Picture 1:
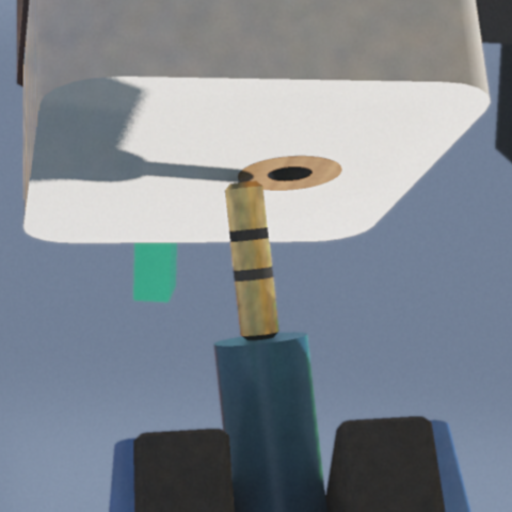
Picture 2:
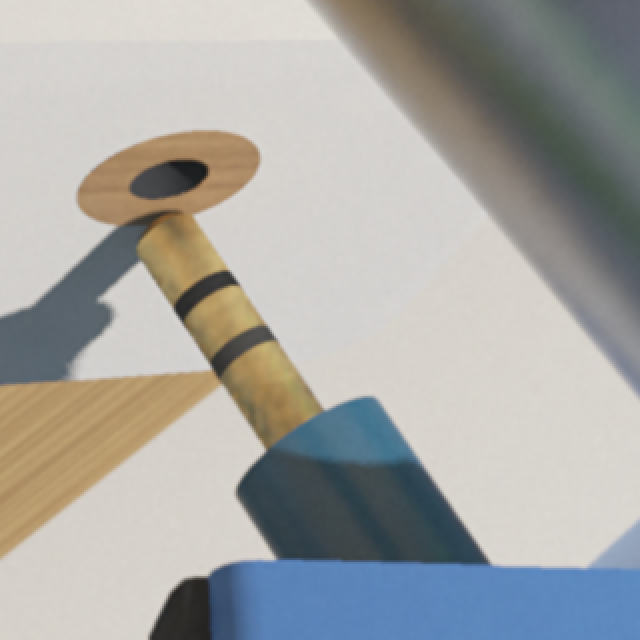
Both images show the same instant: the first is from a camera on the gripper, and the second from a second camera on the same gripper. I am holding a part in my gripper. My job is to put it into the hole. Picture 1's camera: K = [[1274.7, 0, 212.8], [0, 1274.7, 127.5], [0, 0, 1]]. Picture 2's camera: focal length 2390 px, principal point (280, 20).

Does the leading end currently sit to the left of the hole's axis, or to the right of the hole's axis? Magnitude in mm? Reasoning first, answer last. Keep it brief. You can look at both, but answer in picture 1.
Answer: Leading end at (243, 182), hole at (289, 173)
Gap along the axis ≈ 0.5 mm
Pushed straight in, it lands at (242, 176)
Its miss has a component of 47.1 px to the left
Scale that way ≈ 11.14 px/mm
Offset = 47.1 / 11.14 = 4.2 mm
Answer: 4.2 mm left
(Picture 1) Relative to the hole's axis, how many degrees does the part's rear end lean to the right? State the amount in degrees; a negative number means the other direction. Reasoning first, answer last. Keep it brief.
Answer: Leading end at (243, 182)
20 mm back along its center line: (267, 406)
If it were straight, that would be at (258, 407)
The difference has a component of 8.0 px to the right
At about 11.58 px/mm, that's 8.0 / 11.58 = 0.7 mm
Its rear end leans asin(0.7 / 20) = 2° that way, so its leading end points to the left
Answer: 2
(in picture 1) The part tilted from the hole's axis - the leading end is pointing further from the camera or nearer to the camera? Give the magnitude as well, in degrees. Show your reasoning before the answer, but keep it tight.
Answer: If it were straight, the part would be seen about 71° from end-on
It's seen about 89° from end-on
Its rear end leans 89 - 71 = 18° further from the camera, so its leading end points nearer to the camera
Answer: 18° nearer
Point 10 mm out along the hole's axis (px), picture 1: (298, 282)
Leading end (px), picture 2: (160, 228)
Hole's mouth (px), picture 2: (169, 179)
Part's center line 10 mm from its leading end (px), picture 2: (264, 383)
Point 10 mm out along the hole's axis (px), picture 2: (217, 360)
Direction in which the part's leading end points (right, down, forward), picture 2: [-0.54, -0.73, 0.42]
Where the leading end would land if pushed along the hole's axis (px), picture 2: (157, 219)
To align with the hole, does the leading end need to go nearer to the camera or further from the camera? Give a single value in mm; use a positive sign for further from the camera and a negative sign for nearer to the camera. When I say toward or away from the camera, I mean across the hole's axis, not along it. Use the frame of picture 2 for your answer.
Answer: -4.1
